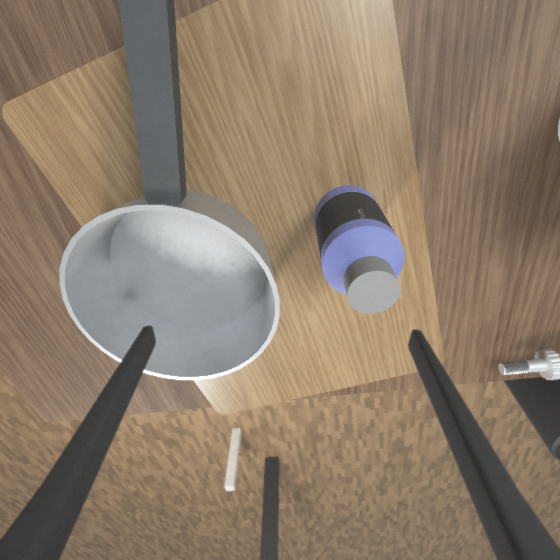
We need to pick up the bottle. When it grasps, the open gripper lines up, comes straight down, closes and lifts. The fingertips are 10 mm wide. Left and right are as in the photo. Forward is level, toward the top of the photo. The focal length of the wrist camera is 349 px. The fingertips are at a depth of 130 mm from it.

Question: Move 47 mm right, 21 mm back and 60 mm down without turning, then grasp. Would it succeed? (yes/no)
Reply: yes
